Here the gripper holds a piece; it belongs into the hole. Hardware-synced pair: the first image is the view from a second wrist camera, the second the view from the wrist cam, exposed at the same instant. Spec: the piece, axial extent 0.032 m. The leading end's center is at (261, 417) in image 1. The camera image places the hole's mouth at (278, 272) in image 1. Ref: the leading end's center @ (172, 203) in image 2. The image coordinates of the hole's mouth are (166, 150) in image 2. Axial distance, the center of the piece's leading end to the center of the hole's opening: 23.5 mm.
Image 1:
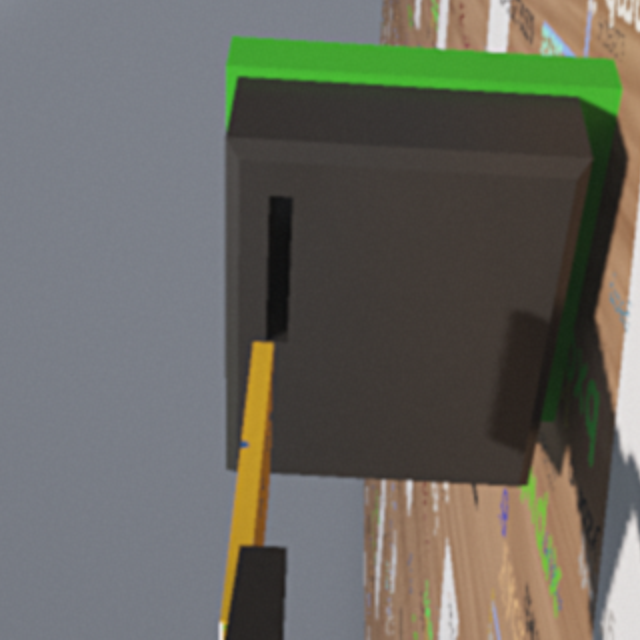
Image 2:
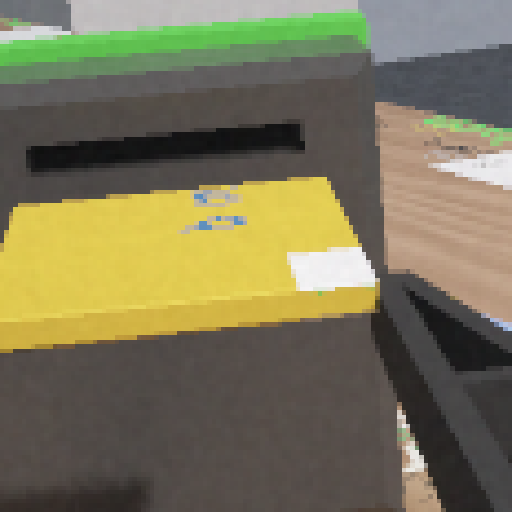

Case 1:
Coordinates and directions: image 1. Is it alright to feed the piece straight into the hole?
Yes. It's lined up and straight, so guide it straight in.
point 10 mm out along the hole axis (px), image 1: (272, 329)
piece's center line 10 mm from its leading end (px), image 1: (254, 493)
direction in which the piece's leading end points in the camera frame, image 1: [0.01, -0.53, 0.85]
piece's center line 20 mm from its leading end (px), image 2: (178, 268)
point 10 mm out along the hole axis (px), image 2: (169, 171)
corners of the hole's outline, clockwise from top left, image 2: (25, 147), (301, 120), (304, 152), (28, 179)
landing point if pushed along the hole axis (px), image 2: (165, 149)
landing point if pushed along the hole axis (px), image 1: (278, 272)
